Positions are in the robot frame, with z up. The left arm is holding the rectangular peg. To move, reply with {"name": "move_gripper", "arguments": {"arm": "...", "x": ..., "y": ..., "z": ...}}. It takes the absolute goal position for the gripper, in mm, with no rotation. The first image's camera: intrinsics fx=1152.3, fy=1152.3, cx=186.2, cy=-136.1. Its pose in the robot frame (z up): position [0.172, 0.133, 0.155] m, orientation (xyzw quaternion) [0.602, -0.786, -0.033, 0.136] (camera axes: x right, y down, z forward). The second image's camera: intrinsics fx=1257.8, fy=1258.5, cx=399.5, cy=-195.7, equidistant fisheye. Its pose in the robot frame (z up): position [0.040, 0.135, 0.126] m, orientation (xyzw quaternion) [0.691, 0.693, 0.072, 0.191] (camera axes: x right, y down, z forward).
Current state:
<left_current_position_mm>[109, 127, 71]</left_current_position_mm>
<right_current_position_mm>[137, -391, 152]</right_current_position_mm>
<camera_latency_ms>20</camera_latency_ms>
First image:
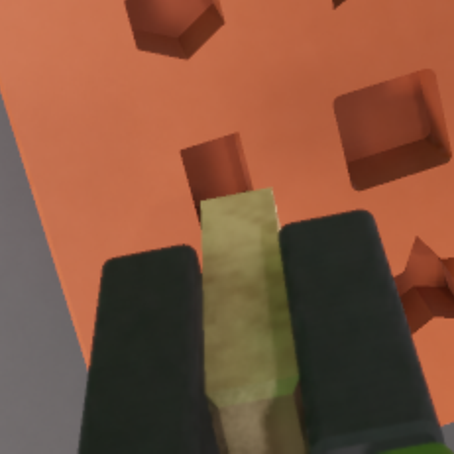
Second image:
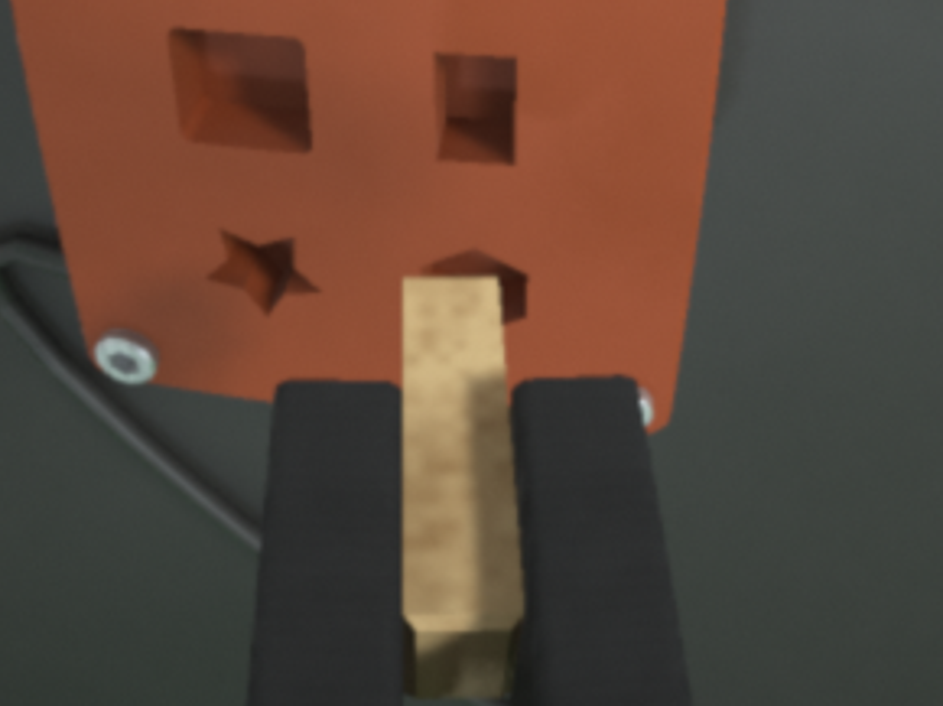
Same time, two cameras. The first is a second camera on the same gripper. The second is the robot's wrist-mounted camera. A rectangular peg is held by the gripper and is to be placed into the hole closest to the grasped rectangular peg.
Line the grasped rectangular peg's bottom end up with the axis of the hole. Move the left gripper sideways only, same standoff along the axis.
{"name": "move_gripper", "arguments": {"arm": "left", "x": 104, "y": 127, "z": 71}}
